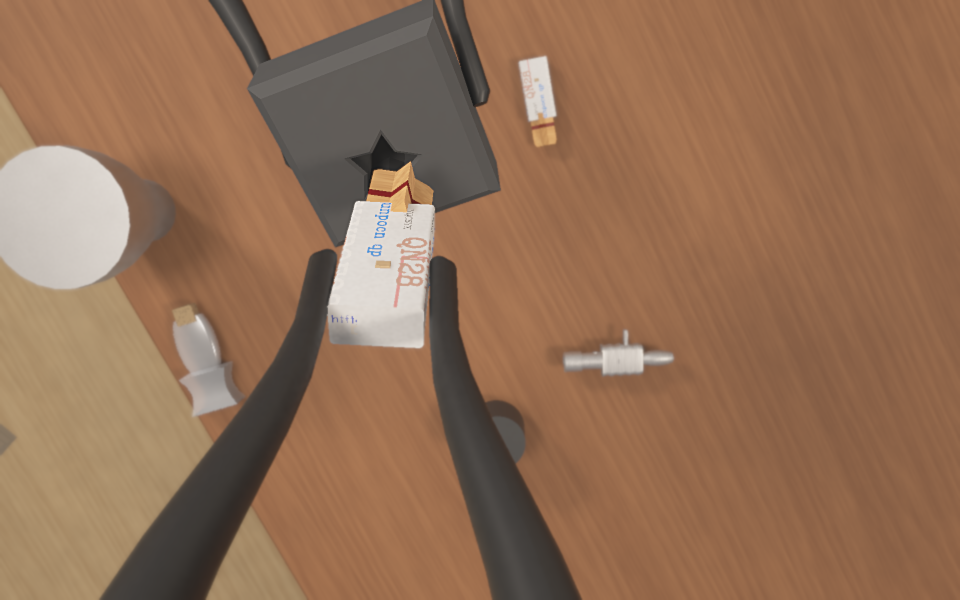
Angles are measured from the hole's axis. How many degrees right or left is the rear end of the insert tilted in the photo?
3° left.
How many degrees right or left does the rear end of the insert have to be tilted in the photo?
3° right.
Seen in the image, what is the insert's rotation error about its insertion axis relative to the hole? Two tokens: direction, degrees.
clockwise 23
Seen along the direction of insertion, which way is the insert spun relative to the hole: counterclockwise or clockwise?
It's spun clockwise.
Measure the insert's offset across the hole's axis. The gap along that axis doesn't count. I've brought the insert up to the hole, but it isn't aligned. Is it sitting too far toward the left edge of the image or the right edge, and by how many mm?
The right edge, 3.5 mm
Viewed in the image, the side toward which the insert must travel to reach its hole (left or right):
Left
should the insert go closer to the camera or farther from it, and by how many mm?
farther from the camera, 1.3 mm
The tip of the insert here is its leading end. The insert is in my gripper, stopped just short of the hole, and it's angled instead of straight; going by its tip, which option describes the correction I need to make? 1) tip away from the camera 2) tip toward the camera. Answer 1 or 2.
1
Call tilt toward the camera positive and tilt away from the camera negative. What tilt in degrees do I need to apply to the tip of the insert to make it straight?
-2°
